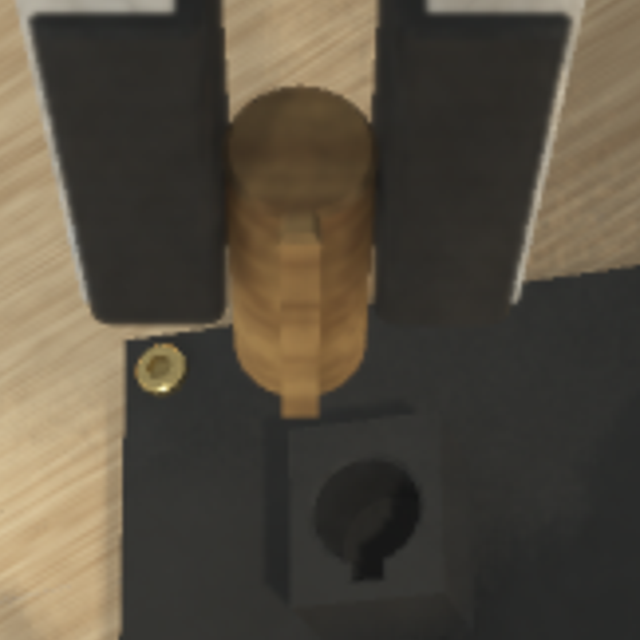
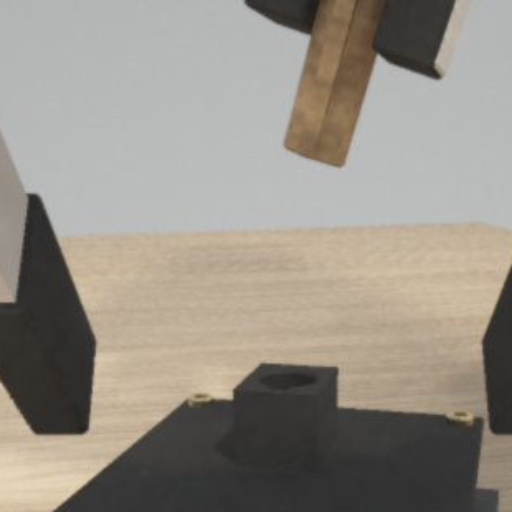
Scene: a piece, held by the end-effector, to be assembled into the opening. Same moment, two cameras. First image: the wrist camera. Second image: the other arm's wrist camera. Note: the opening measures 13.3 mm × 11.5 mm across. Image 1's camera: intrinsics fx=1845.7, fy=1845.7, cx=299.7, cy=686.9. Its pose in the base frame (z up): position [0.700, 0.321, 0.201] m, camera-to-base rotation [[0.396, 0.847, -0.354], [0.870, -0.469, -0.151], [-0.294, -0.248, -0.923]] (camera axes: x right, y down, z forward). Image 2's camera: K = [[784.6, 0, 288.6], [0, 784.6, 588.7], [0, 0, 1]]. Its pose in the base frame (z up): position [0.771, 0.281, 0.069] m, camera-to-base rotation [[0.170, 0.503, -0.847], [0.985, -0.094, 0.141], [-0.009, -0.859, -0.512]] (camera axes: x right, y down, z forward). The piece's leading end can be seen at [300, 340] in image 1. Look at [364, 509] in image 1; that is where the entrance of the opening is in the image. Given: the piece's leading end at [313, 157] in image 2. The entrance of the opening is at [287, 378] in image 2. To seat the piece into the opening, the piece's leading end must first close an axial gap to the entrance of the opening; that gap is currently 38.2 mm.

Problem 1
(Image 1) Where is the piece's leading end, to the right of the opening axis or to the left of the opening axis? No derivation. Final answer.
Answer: Right
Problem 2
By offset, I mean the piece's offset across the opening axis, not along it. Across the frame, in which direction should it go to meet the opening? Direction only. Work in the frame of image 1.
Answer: left
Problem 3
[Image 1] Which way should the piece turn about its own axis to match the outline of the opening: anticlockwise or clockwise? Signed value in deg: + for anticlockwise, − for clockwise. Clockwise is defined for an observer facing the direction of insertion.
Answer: 0.0
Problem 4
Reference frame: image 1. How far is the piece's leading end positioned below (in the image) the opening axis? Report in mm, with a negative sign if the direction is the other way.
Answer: -1
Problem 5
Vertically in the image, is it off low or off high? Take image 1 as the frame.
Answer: High
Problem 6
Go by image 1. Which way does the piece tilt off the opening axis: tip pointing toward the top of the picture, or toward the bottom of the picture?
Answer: Down
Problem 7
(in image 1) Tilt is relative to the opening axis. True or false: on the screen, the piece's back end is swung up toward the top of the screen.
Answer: True
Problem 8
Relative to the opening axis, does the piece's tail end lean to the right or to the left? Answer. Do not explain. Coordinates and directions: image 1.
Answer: Right
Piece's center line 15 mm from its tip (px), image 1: [300, 246]
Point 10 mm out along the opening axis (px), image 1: [338, 475]
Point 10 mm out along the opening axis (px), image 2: [287, 325]
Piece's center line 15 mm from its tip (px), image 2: [340, 57]
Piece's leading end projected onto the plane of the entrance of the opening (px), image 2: [311, 378]
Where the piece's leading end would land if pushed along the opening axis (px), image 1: [408, 495]
